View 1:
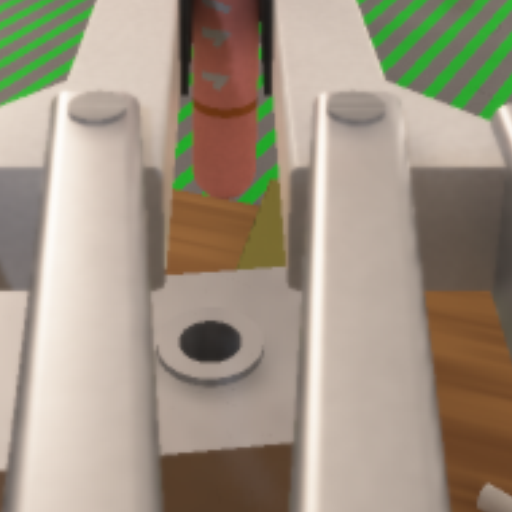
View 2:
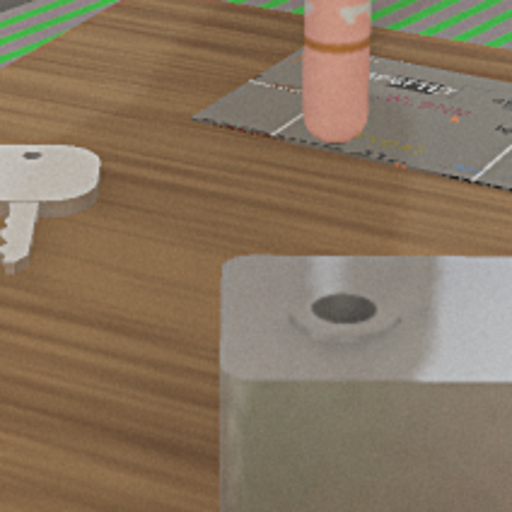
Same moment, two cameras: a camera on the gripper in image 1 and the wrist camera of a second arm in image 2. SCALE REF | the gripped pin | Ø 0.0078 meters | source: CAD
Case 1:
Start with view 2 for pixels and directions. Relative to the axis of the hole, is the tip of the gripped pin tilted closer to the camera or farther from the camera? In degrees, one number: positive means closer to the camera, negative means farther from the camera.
-1
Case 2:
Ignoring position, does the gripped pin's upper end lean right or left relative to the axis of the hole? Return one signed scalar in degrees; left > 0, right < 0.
+1
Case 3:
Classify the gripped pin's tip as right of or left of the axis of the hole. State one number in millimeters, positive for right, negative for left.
-2
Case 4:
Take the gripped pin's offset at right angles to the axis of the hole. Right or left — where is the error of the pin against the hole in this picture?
Left
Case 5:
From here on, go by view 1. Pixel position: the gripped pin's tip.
(223, 193)
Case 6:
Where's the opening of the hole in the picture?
(210, 341)
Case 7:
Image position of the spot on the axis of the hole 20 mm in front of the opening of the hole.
(209, 212)
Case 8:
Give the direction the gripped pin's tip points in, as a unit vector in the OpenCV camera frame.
[-0.01, 0.93, 0.37]
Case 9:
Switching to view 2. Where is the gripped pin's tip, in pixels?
(334, 141)
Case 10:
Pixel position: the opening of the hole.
(344, 308)
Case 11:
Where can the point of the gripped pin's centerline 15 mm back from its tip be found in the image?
(337, 24)
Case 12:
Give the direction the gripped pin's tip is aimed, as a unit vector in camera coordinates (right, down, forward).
[0.00, 0.89, 0.46]
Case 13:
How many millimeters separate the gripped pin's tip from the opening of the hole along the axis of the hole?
23 mm
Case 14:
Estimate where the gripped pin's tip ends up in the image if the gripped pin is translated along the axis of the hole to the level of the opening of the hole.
(329, 307)
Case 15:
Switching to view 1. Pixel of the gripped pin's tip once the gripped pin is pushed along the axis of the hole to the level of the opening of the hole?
(224, 341)
